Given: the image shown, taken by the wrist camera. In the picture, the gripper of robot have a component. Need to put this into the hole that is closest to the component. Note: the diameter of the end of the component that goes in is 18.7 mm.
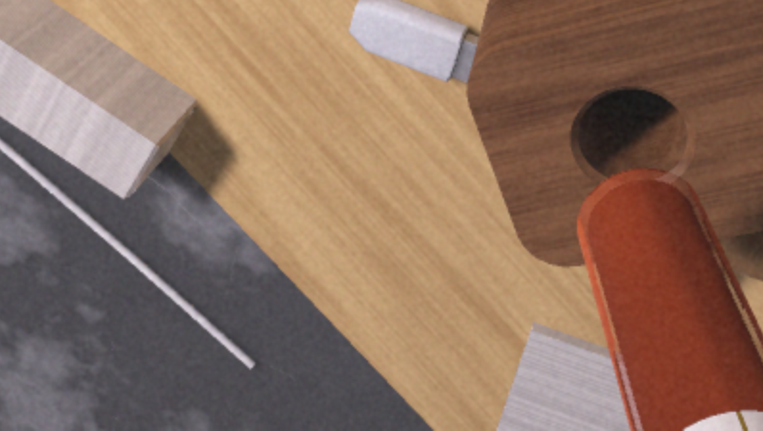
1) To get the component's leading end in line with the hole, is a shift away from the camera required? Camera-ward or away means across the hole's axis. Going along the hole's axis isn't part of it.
Yes

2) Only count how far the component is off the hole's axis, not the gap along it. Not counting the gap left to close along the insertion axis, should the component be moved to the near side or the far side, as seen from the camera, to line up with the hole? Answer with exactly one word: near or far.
far

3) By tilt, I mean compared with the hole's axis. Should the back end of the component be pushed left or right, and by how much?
Left, 11°
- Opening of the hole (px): (632, 140)
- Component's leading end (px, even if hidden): (638, 218)
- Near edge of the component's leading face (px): (636, 170)
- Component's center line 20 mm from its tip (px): (671, 308)
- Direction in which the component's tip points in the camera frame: [-0.06, -0.37, 0.93]
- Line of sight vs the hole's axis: 31 degrees
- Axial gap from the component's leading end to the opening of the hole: 31 mm
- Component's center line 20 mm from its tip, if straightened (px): (642, 309)
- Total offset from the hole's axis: 6 mm
